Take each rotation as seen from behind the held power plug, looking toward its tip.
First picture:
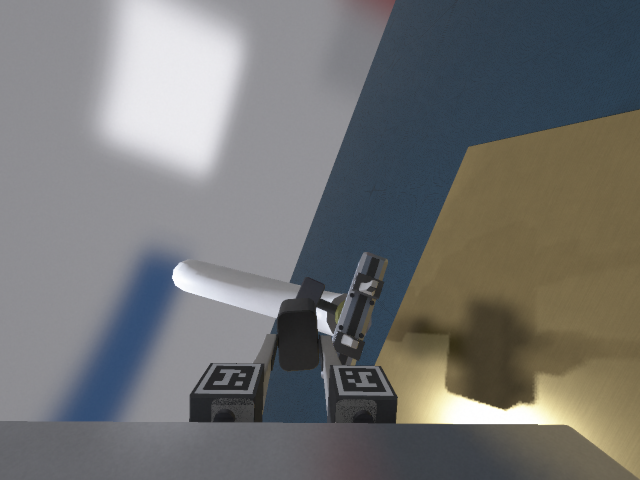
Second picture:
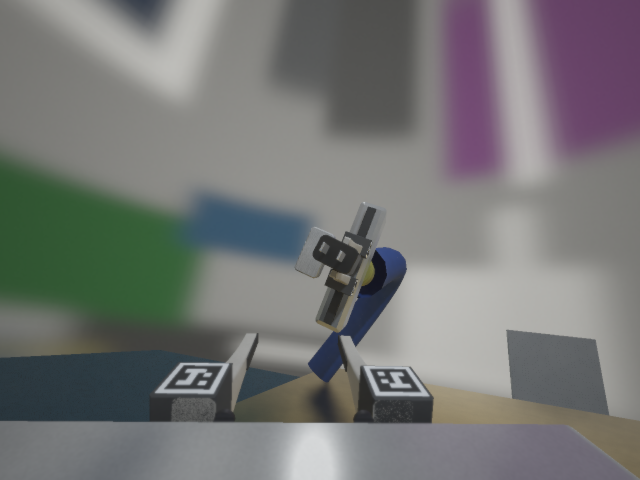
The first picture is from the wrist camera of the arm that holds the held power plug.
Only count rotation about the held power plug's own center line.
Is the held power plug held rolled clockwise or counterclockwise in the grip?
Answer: Counterclockwise
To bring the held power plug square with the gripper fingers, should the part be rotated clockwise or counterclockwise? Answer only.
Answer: Clockwise
